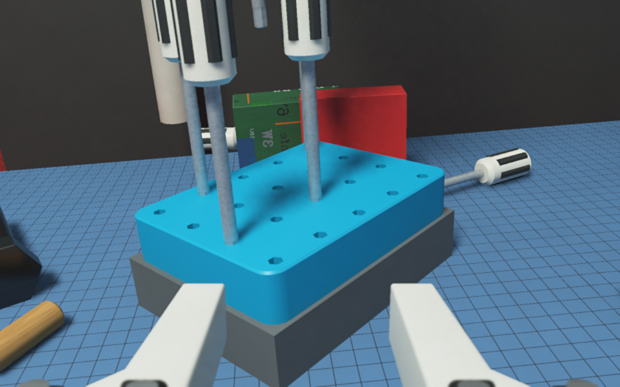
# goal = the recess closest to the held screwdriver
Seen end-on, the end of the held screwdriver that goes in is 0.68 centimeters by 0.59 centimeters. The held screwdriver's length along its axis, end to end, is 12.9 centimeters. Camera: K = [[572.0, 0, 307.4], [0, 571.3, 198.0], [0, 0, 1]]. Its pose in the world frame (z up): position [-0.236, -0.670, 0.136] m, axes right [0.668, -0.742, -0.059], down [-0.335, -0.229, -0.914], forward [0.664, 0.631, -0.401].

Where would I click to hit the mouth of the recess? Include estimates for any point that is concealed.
[277, 187]
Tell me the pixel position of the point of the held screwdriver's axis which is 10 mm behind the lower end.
[258, 6]
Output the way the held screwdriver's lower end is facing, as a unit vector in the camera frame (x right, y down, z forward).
[0.08, 0.91, 0.41]
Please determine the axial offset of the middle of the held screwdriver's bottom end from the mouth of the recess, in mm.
88.8
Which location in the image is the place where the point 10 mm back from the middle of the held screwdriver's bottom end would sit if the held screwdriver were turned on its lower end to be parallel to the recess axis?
[259, 6]
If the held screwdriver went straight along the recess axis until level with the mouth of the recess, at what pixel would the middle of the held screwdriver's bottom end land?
[275, 186]
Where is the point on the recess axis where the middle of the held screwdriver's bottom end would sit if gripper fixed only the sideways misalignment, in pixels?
[263, 27]
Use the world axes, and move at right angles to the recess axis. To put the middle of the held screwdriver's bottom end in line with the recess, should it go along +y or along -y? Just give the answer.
-y
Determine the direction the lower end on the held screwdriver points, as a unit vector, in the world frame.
[0.02, 0.00, -1.00]
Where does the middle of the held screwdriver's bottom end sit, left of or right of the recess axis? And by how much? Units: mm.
1.2 mm left
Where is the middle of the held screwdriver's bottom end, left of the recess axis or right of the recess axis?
Left
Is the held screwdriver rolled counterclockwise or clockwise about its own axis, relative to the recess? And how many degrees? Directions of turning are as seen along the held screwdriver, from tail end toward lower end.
Hard to tell from this view: probably between 20 deg clockwise and 16 deg counterclockwise. A closer look or another angle would help.
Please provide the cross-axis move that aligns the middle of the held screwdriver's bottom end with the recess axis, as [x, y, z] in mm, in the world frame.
[-0.9, -2.7, 0.0]
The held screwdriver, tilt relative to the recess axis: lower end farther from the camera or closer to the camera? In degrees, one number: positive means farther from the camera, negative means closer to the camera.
1
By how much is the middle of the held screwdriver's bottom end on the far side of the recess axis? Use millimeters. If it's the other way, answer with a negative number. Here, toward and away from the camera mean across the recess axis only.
2.5
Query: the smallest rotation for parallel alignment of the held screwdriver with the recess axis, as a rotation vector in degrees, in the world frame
[0, 1, 0]
